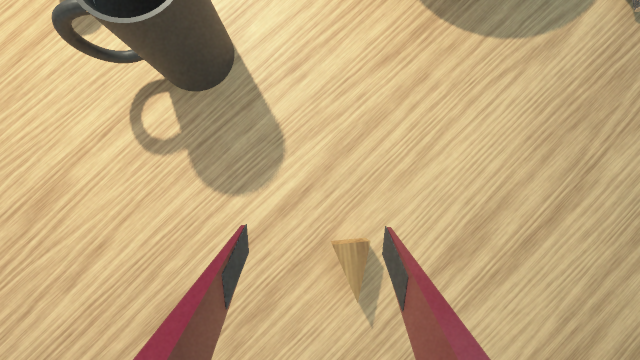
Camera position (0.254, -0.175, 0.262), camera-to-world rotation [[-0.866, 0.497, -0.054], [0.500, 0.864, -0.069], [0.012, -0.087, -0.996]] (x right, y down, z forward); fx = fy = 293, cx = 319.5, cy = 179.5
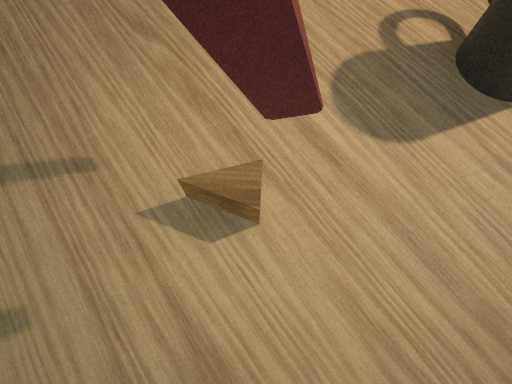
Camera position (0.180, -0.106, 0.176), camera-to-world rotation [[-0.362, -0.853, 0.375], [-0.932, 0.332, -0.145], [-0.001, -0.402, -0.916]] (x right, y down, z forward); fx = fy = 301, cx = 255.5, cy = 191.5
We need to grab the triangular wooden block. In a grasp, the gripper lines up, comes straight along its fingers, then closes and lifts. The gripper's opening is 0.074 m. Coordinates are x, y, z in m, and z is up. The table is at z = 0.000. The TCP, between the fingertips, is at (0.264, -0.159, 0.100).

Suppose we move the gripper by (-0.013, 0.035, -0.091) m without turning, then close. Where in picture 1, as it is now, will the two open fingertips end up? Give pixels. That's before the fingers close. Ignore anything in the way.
(306, 254) and (393, 255)

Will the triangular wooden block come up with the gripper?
Yes.
